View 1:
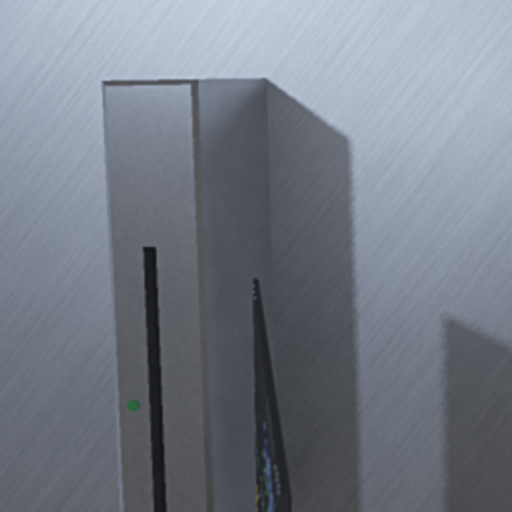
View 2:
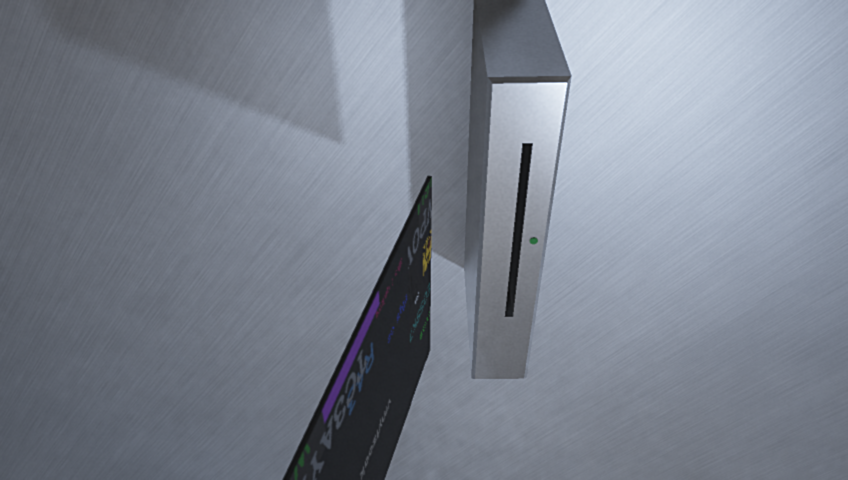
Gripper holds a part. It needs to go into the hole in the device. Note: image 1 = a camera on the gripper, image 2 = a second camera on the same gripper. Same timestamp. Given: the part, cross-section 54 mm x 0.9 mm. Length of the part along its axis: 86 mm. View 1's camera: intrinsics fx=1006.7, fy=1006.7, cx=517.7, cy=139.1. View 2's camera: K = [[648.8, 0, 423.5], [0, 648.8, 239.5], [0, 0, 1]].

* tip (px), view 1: (258, 444)
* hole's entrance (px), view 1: (155, 404)
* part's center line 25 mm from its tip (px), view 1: (263, 508)
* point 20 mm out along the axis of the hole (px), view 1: (109, 447)
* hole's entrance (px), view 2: (517, 240)
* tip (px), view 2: (429, 273)
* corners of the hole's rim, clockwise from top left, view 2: (522, 143), (532, 143), (513, 316), (504, 316)
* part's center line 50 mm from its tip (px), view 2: (348, 476)
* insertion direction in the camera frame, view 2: [0.00, -0.67, 0.74]
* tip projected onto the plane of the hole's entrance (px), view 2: (429, 234)
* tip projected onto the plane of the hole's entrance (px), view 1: (277, 416)
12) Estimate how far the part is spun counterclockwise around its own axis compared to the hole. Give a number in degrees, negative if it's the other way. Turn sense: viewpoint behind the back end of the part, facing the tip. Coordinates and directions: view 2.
-1
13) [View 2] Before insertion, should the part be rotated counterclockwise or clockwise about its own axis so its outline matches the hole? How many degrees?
counterclockwise, 1 degree
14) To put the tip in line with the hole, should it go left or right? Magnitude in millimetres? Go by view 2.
right, 21 mm
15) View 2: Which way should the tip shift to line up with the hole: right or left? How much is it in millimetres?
right, 21 mm
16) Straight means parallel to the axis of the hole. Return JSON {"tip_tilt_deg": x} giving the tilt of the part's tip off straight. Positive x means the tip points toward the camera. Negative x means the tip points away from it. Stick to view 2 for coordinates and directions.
{"tip_tilt_deg": -2}
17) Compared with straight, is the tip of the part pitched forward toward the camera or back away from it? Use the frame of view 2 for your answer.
The tip is pitched back away from the camera.
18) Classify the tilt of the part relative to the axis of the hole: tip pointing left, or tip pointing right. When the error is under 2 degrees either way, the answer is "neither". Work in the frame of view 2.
right
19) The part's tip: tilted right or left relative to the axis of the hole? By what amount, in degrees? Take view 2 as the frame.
right, 16 degrees
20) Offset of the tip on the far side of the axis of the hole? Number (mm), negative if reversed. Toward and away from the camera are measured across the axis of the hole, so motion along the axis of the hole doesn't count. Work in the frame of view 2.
-4
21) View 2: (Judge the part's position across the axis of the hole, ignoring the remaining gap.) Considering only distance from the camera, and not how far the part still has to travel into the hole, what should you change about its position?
Move it farther from the camera
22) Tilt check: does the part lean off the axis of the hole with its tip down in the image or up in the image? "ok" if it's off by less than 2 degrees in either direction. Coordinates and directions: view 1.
ok
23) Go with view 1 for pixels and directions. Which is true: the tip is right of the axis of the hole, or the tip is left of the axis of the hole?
right
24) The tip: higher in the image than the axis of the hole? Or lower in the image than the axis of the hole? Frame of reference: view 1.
lower
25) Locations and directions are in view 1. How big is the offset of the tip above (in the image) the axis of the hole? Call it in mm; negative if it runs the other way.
-2
